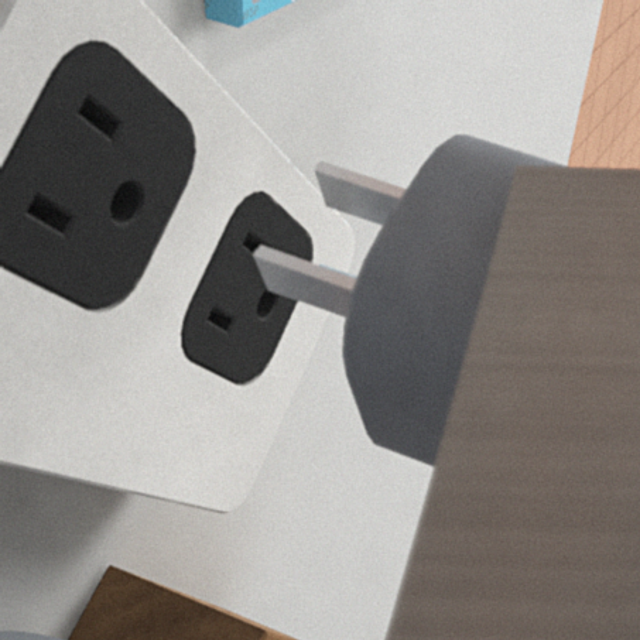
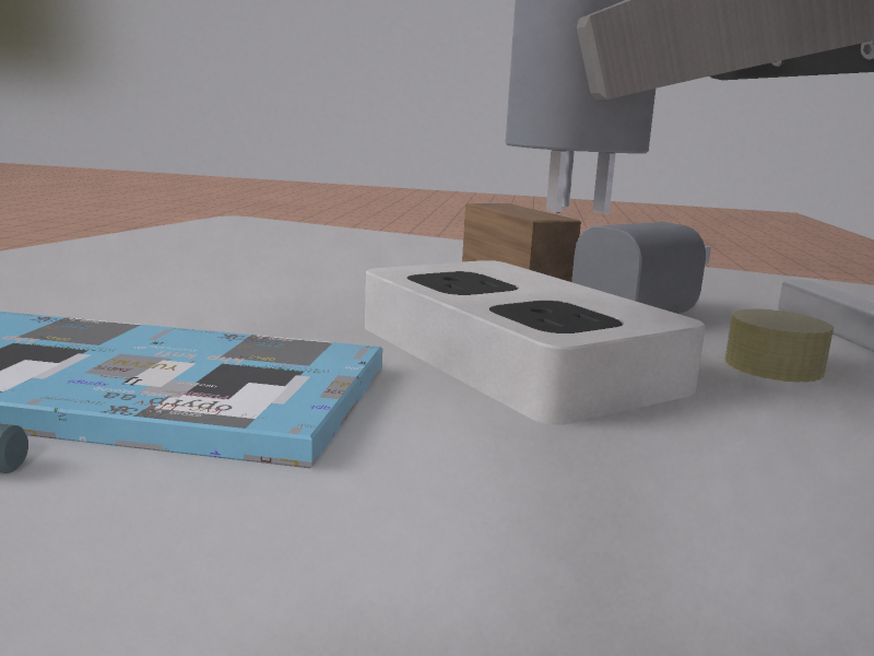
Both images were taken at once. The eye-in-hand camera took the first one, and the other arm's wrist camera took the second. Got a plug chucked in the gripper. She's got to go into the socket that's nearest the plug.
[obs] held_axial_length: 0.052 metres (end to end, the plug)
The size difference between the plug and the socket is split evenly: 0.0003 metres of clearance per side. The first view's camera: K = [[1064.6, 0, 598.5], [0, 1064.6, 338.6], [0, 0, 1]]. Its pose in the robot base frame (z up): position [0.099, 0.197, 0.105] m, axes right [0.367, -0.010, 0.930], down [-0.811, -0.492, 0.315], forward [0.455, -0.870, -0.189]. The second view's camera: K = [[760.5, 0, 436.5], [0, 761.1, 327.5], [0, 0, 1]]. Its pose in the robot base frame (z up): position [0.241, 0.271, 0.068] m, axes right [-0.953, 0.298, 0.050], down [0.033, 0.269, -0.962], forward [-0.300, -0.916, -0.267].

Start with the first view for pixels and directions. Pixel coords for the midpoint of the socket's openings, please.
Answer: (101, 184)

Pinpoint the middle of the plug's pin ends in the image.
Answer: (301, 252)

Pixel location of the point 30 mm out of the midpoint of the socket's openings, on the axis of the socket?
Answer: (321, 259)

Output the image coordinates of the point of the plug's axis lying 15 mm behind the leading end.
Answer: (419, 292)

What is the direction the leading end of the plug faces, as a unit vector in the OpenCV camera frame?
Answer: [-0.93, -0.32, 0.18]

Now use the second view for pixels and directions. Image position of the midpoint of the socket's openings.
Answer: (555, 315)

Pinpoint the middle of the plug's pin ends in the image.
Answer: (568, 209)

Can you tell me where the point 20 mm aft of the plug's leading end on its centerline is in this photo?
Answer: (576, 128)

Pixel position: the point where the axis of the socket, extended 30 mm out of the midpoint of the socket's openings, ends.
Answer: (566, 201)

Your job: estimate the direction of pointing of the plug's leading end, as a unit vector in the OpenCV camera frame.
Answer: [-0.05, 0.96, 0.26]

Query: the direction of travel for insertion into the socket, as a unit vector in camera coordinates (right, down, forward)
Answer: [-0.05, 0.96, 0.27]

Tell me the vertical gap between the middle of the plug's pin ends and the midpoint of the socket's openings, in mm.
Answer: 28.1

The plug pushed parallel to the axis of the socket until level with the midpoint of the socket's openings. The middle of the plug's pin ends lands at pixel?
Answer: (558, 316)

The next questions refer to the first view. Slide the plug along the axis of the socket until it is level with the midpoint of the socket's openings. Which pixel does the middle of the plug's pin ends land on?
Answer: (95, 181)

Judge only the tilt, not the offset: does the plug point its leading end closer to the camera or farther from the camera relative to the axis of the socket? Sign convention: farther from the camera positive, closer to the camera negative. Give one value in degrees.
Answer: 0

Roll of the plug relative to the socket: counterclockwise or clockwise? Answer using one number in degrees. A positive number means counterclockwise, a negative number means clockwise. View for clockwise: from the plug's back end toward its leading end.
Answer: -19

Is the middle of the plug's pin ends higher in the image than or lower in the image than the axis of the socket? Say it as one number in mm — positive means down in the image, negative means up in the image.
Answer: -0.1

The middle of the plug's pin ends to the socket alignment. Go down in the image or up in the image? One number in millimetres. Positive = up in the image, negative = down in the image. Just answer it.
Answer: -0.1

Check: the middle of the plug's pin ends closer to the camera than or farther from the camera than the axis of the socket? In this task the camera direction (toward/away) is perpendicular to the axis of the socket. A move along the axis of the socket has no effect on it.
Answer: closer

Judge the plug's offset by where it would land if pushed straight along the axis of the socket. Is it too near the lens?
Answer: Yes

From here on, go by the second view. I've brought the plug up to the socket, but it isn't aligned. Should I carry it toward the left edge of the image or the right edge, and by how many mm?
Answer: The left edge, 0.9 mm
